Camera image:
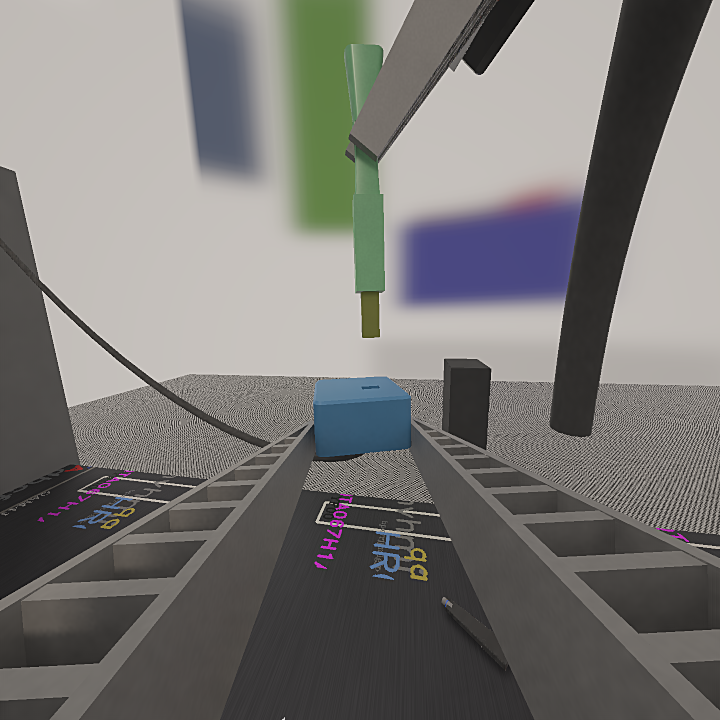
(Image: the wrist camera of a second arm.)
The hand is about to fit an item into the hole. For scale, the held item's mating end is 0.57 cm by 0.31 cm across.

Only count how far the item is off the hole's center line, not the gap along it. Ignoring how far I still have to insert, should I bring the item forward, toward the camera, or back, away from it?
I should bring it back.
